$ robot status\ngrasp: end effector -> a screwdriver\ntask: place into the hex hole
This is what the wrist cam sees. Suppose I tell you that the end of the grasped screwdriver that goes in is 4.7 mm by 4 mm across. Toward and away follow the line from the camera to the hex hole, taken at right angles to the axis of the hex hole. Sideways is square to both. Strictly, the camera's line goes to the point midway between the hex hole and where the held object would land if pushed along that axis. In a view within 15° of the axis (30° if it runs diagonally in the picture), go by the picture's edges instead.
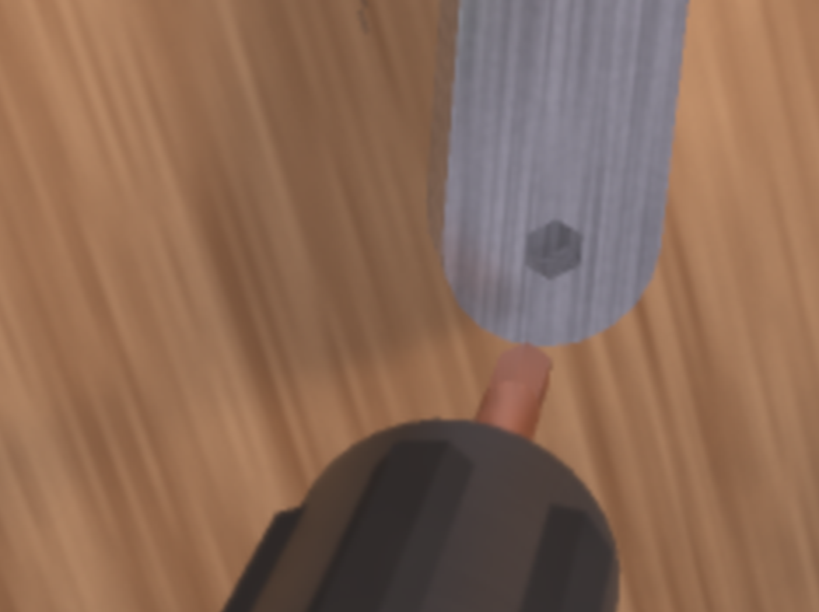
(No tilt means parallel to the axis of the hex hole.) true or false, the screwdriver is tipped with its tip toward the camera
false
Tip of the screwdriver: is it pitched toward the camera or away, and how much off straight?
Away, 8°
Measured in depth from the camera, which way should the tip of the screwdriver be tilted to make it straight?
Toward the camera
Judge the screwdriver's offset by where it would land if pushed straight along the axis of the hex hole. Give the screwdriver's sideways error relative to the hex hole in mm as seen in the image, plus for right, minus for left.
-6.1 mm
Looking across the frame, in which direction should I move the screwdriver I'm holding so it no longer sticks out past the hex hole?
To the right.
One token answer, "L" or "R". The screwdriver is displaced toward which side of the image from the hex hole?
L
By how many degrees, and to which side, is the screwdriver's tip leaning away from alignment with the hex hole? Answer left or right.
13 degrees, right
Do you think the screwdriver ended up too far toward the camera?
No
